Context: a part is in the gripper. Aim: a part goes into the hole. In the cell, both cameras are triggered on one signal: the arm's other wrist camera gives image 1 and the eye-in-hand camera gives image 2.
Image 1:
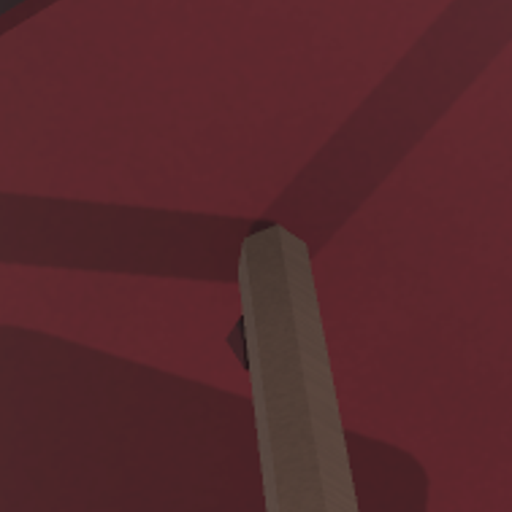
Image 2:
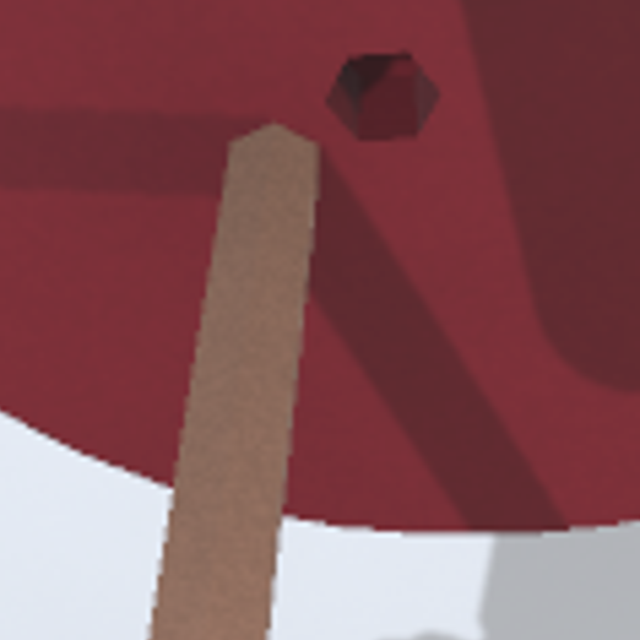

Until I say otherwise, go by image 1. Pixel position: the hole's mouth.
[267, 337]
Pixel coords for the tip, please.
[271, 255]
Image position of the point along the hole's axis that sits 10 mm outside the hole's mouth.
[274, 417]
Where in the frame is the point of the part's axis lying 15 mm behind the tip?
[289, 367]
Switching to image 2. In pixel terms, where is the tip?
[275, 161]
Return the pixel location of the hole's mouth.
[382, 97]
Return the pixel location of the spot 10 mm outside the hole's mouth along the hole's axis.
[381, 203]
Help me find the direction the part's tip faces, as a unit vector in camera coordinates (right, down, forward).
[0.09, -0.67, 0.73]
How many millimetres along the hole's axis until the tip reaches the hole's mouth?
0 mm
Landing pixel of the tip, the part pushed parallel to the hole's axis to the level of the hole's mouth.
[275, 159]
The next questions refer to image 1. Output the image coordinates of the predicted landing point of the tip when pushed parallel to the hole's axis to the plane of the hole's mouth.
[271, 253]
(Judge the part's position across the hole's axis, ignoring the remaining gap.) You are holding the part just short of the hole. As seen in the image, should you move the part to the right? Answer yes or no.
No
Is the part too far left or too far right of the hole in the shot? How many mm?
Right, 1 mm
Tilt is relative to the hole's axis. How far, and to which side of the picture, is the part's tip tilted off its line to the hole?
2° to the left
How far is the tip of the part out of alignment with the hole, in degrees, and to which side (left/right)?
2 degrees, left
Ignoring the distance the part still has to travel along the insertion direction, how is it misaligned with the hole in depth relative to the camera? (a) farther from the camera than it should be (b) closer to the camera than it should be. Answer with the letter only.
b
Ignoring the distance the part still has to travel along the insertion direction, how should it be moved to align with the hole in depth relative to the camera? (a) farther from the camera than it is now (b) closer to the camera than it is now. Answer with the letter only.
a
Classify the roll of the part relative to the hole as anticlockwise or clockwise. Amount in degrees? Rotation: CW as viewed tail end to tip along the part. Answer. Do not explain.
22 degrees anticlockwise
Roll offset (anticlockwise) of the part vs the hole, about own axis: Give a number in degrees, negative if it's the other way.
22
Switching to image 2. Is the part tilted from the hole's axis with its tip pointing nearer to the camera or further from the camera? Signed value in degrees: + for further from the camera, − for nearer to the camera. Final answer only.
1
